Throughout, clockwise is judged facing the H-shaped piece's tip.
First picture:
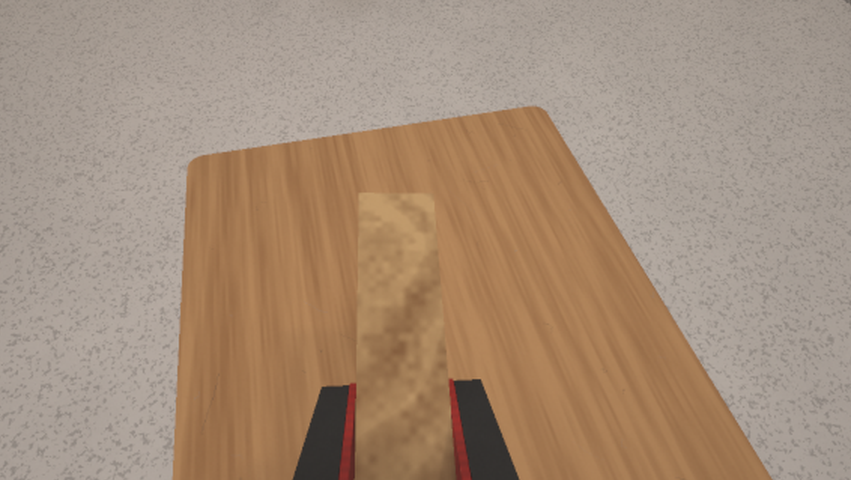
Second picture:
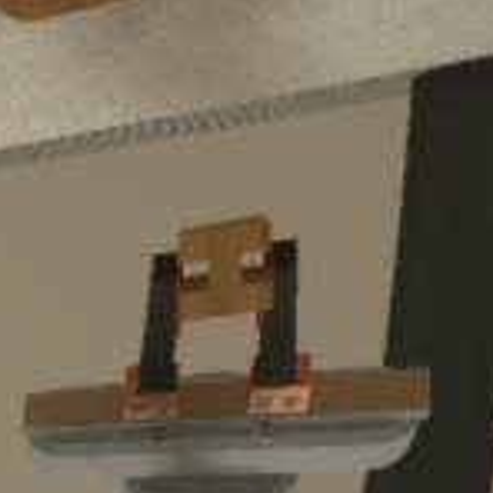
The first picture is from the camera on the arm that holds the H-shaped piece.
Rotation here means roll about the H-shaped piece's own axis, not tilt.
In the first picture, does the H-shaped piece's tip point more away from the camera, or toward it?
Away
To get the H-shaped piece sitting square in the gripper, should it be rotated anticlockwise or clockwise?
Clockwise
